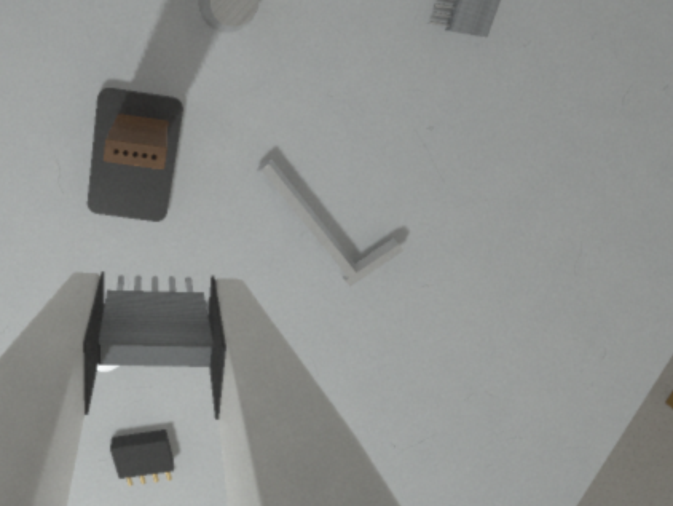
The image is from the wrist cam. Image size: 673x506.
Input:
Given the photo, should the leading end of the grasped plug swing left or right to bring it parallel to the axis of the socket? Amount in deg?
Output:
Right, 2 degrees

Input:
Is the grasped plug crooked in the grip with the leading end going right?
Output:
No

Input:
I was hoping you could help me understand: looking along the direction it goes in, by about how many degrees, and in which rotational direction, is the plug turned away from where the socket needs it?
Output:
6° counterclockwise

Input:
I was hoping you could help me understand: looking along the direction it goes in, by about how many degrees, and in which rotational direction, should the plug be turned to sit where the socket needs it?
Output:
6° clockwise

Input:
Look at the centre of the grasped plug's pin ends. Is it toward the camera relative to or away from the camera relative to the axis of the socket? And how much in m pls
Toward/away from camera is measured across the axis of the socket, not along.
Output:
Away, 0.0013 m

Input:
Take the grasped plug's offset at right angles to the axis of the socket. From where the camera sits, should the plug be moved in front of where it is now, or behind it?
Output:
in front

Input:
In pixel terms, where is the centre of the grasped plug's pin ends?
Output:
(155, 278)

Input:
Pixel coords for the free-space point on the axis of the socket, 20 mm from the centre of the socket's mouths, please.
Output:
(131, 170)

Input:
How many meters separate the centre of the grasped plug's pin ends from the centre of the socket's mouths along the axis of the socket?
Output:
0.0869 m

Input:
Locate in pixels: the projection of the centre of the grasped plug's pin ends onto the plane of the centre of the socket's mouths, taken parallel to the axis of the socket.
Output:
(161, 161)

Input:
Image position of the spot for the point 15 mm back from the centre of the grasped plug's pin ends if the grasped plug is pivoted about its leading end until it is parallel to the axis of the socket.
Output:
(152, 319)

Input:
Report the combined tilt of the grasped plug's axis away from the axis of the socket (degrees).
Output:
2 degrees
